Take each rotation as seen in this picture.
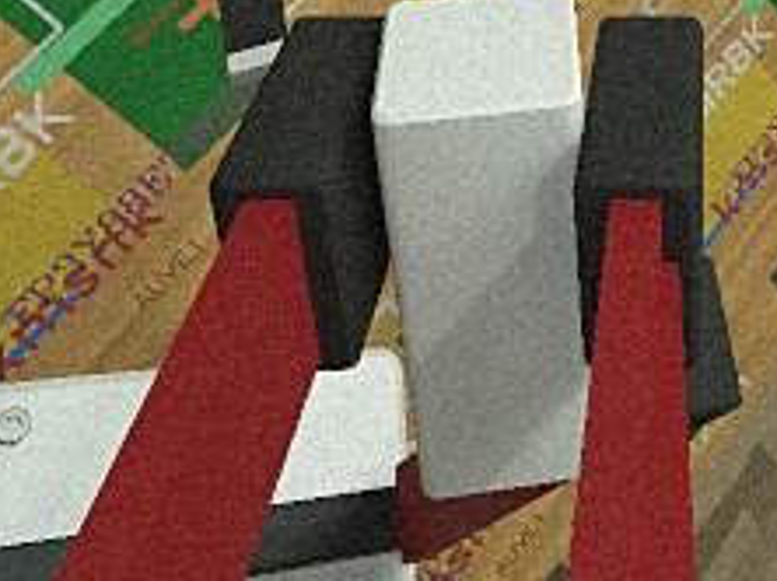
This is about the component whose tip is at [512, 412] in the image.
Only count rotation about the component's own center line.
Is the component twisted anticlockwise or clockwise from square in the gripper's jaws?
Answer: anticlockwise
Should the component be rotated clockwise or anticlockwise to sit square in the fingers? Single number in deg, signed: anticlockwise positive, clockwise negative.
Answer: -9
